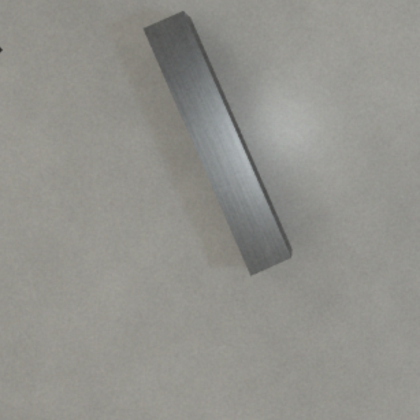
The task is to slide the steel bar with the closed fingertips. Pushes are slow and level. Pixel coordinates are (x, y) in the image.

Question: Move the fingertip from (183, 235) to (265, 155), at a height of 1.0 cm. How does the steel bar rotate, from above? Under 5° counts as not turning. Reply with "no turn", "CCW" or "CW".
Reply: CCW
